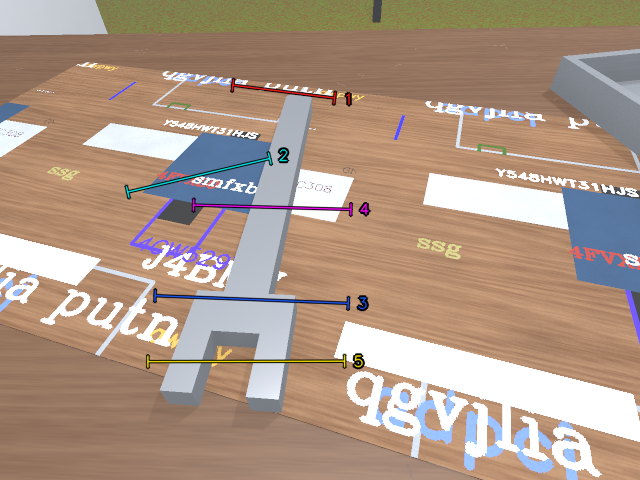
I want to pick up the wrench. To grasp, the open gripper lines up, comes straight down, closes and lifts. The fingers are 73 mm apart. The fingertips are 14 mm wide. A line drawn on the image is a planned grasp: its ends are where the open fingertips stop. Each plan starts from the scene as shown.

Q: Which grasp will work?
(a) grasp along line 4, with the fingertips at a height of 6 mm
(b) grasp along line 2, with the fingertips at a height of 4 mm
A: (a)
